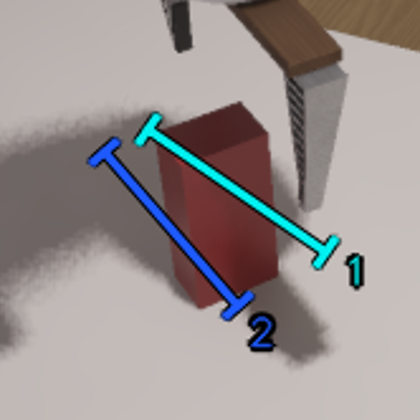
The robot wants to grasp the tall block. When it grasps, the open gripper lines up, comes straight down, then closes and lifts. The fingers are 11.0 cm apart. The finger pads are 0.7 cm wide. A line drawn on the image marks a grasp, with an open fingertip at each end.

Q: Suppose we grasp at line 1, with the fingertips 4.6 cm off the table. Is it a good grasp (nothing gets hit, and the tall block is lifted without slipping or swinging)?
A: Yes.
